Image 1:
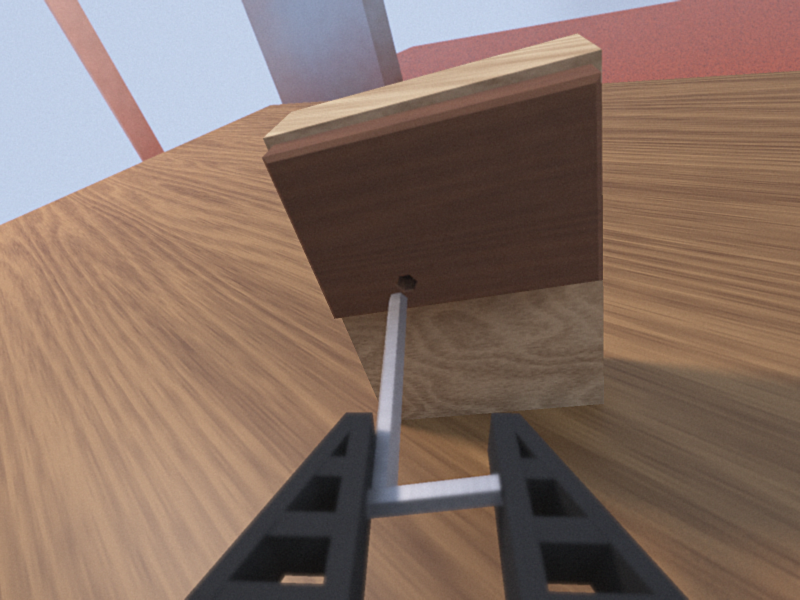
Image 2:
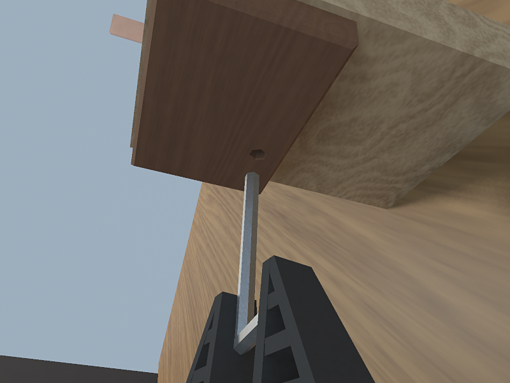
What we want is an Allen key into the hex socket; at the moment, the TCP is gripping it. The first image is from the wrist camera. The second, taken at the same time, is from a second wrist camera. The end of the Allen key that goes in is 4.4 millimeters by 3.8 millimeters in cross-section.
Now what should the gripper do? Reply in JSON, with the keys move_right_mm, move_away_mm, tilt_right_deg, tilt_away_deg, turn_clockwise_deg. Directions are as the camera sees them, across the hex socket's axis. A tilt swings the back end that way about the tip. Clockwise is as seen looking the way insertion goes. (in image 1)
{"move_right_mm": 1.3, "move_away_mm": 0.6, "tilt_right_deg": -3, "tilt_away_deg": 1, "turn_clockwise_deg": 1}
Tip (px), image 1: (398, 299)
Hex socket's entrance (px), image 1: (406, 283)
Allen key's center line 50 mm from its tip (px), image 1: (381, 510)
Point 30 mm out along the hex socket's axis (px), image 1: (392, 373)
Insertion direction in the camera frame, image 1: [0.11, -0.60, 0.79]
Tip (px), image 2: (252, 175)
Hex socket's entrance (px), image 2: (258, 154)
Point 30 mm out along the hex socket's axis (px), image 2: (251, 243)
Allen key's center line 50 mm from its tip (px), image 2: (243, 348)
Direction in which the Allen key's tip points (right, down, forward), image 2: [0.04, -0.80, 0.59]
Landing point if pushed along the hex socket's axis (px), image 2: (253, 155)
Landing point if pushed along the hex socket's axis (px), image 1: (401, 280)

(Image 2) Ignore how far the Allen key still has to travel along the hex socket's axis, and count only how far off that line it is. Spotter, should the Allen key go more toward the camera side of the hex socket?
Yes

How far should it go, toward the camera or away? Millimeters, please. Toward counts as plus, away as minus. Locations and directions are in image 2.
+0.7 mm
